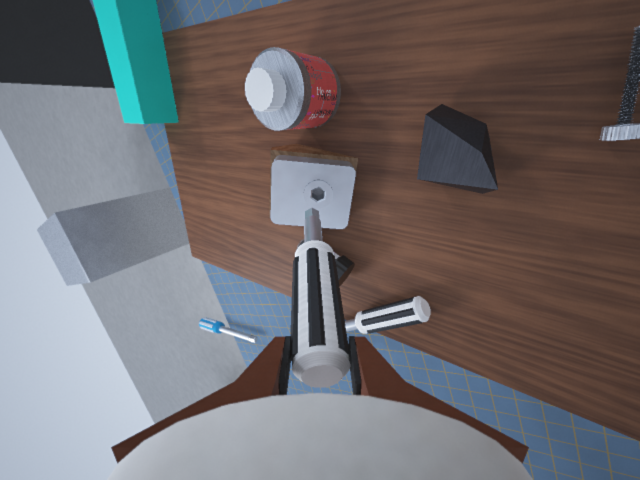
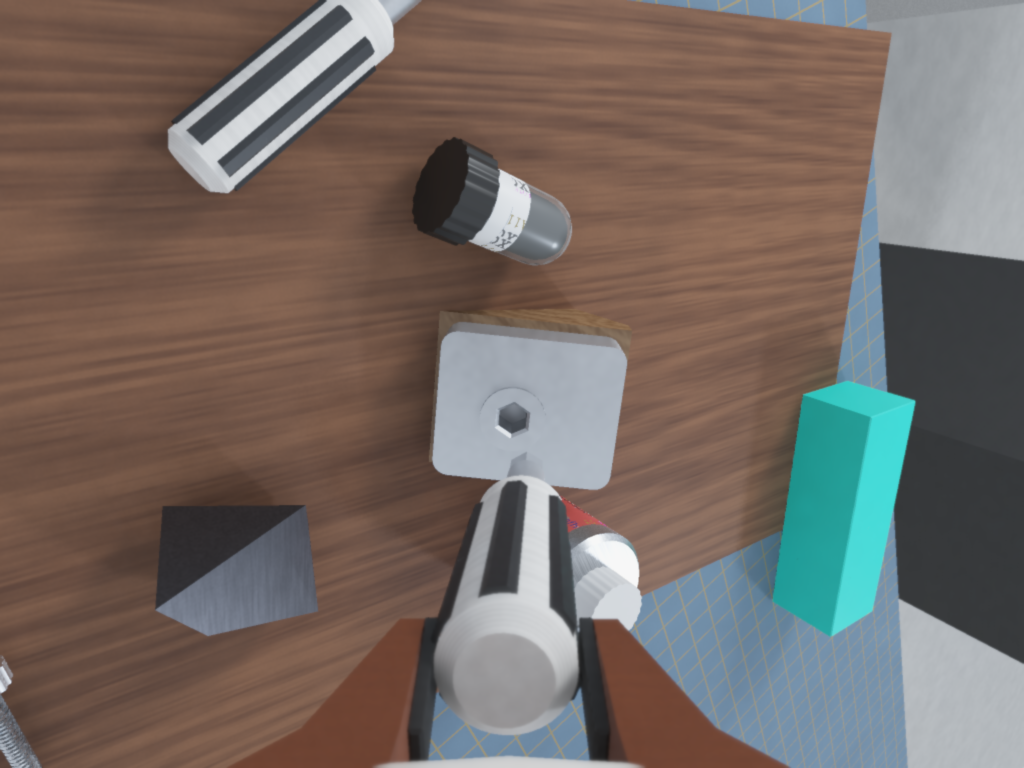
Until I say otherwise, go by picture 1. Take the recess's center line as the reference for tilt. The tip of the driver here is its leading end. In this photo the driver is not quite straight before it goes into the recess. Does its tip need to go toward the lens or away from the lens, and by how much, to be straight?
Away from the lens, 7°

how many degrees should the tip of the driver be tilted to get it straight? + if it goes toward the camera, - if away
-7°

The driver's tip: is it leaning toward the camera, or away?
toward

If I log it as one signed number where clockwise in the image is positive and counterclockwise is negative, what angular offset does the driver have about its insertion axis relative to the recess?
-6°

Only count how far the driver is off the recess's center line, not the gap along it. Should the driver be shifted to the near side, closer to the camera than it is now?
No

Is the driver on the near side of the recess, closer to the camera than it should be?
Yes

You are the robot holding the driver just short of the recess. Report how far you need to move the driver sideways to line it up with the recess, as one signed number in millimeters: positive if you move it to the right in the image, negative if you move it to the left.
+4.7 mm

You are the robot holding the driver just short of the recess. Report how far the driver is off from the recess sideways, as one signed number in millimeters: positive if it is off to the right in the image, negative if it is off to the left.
-4.7 mm
